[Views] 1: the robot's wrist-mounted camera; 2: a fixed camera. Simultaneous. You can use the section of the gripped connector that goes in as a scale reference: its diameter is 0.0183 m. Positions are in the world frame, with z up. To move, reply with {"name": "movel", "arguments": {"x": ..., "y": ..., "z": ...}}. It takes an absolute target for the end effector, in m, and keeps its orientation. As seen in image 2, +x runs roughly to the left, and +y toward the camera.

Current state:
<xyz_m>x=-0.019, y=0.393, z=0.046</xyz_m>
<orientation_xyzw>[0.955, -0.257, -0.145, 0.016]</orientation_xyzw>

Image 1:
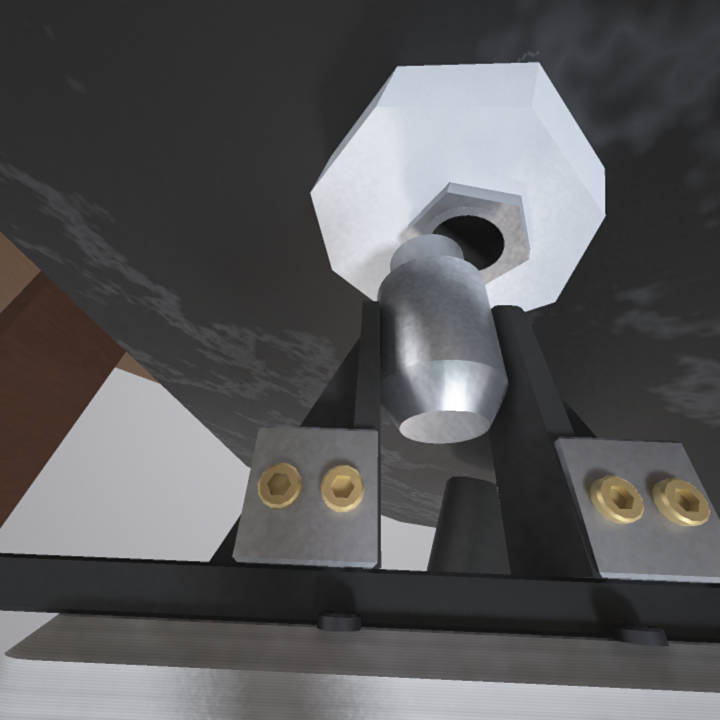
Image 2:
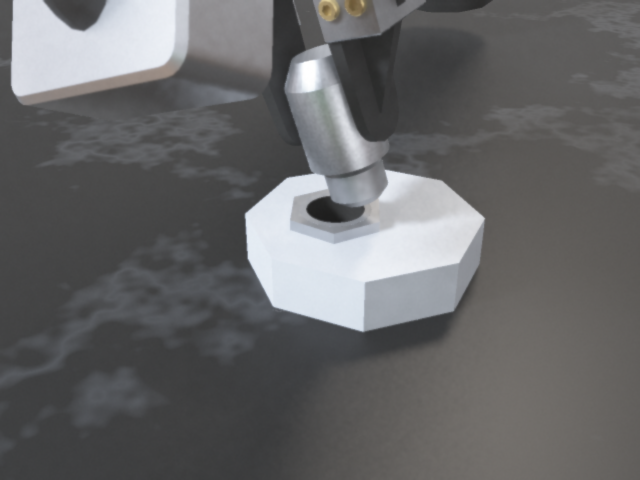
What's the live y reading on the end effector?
0.393
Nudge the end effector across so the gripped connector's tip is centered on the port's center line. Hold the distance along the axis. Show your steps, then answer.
Now at x=-0.019, y=0.393, z=0.046
Move by x=0.008, y=-0.004, z=0.000
x: -0.019 + 0.008 = -0.011
y: 0.393 - 0.004 = 0.389
z: 0.046 + 0.000 = 0.046
So: {"name": "movel", "arguments": {"x": -0.011, "y": 0.389, "z": 0.046}}
